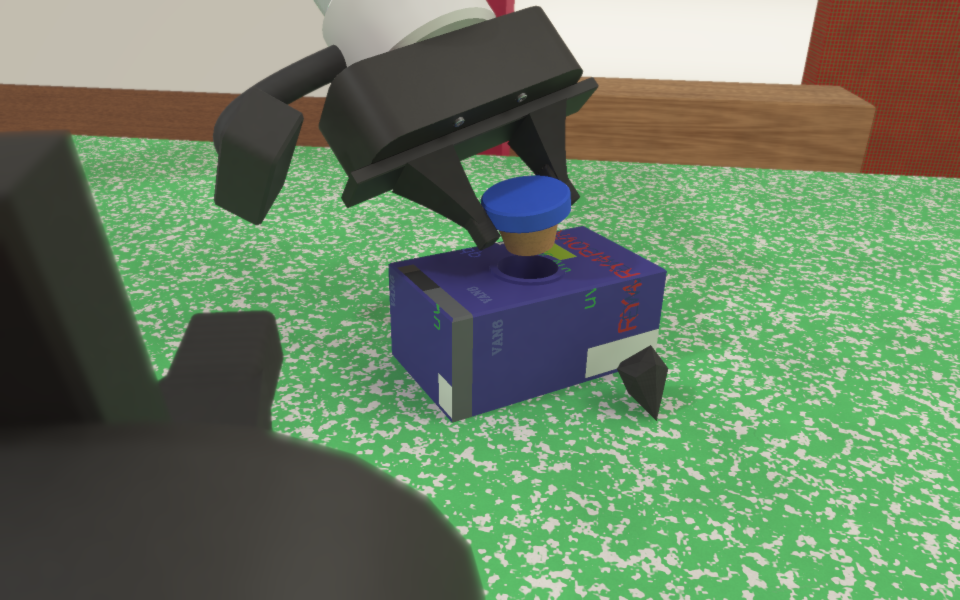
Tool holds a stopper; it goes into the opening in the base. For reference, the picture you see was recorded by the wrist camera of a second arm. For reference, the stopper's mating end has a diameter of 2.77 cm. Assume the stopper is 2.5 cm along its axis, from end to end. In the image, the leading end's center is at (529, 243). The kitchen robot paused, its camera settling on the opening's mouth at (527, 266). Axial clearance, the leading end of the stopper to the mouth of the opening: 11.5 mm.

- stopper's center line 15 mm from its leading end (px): (526, 213)
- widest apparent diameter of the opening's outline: 61 px
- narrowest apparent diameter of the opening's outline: 24 px
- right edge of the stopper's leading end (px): (554, 241)
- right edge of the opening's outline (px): (558, 267)
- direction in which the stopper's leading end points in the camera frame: [0.13, 0.83, 0.54]
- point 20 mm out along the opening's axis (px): (529, 225)
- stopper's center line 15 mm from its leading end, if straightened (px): (531, 211)
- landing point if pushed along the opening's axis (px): (528, 267)
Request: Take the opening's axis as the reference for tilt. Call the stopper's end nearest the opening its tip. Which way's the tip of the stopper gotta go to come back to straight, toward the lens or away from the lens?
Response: Toward
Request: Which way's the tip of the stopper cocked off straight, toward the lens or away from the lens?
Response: Away
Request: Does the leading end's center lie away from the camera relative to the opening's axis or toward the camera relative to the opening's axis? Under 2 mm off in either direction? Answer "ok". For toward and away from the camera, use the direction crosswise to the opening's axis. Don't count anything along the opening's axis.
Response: ok
